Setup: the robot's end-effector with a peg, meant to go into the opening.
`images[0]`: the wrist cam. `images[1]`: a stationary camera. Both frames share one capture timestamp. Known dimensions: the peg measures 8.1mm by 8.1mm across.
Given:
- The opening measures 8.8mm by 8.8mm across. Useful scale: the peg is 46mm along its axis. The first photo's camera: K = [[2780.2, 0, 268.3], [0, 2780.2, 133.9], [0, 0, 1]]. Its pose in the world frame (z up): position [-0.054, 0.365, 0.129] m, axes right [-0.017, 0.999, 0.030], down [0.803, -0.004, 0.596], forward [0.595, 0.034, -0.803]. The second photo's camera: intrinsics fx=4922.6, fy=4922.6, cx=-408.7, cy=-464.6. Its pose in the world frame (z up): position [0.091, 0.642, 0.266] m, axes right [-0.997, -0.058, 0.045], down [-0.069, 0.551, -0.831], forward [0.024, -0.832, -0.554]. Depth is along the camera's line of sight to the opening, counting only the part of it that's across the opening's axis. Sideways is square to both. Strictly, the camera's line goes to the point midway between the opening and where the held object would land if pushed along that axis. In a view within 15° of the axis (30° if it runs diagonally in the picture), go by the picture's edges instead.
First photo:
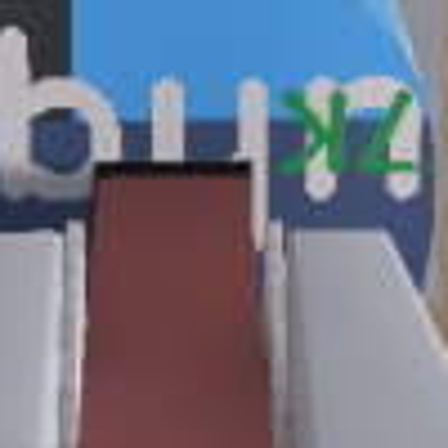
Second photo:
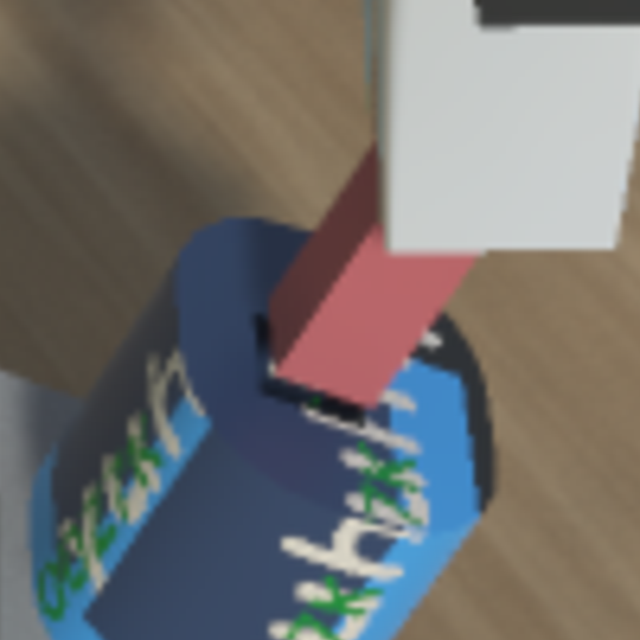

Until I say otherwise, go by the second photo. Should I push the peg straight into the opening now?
Yes. It's lined up and straight, so guide it straight in.
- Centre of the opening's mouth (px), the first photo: x=172, y=237
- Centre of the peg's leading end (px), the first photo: x=173, y=248
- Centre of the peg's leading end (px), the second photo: x=319, y=355
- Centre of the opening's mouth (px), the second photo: x=308, y=370
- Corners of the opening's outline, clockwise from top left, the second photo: x=252, y=311, x=357, y=348, x=365, y=429, x=259, y=392
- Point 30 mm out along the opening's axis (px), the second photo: x=497, y=92
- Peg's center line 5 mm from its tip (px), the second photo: x=349, y=310
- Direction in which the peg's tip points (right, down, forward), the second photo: [-0.38, 0.76, 0.53]
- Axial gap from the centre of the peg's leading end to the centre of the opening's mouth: 2 mm
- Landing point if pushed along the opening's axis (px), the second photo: x=308, y=370
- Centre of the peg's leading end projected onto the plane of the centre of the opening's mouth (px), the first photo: x=173, y=237
